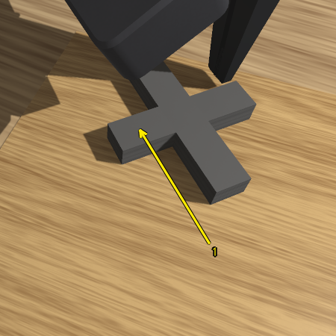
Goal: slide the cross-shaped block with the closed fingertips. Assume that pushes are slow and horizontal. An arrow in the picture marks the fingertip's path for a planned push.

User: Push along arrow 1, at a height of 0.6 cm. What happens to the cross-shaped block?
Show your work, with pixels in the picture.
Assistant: The push goes from (209, 243) to (140, 130).
In the picture, it goes mostly up.
The center of mass is at (181, 121).
The push's line passes left of the center of mass.
Pushing up, left of the center of mass, turns it clockwise.
Answer: It slides, and turns clockwise by about 25° (seen from above).
